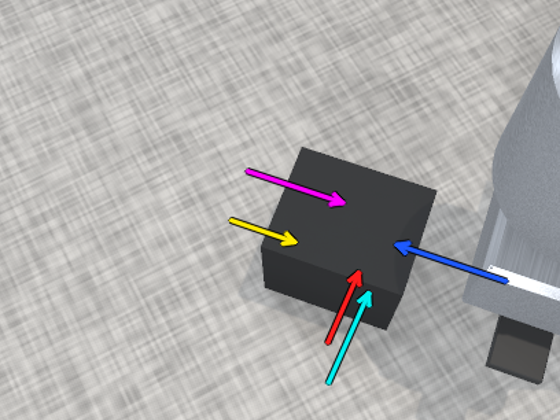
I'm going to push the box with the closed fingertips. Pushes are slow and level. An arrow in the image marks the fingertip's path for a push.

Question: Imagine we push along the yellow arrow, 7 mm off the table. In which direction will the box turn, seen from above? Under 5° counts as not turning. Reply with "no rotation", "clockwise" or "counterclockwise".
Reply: no rotation

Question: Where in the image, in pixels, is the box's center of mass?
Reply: (345, 242)

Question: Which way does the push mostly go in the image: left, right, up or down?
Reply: right

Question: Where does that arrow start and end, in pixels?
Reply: From (231, 220) to (295, 242)
